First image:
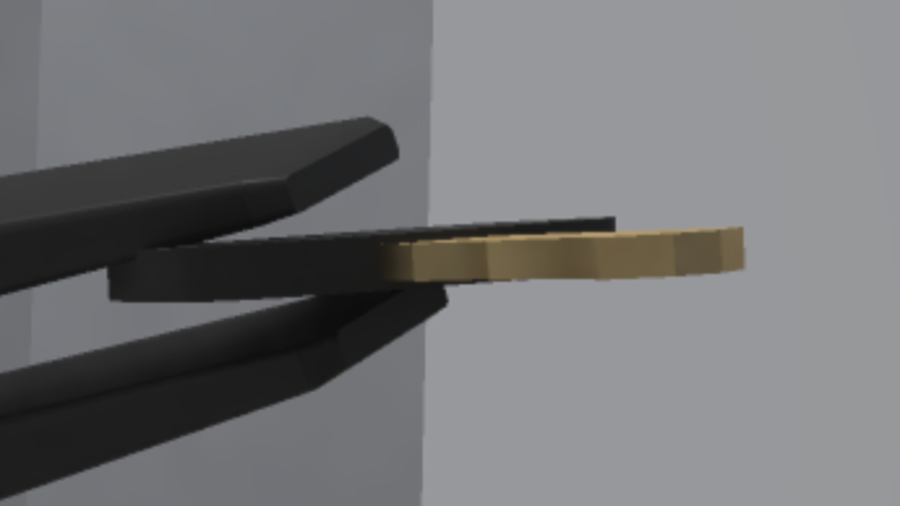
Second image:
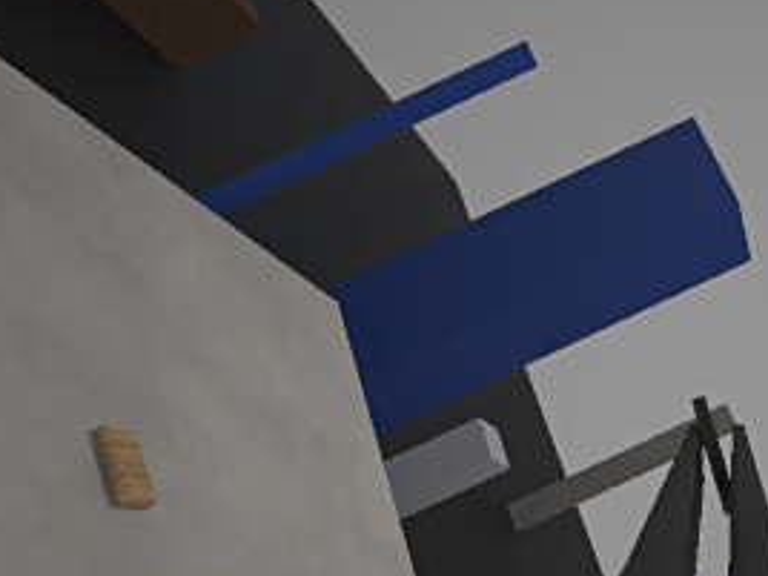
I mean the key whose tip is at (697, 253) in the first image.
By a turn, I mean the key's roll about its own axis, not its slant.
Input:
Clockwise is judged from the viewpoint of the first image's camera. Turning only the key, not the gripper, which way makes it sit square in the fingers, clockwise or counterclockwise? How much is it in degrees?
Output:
Counterclockwise, 16°

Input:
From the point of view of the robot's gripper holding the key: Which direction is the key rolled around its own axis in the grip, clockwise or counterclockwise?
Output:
Counterclockwise

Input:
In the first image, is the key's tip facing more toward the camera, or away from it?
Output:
Toward
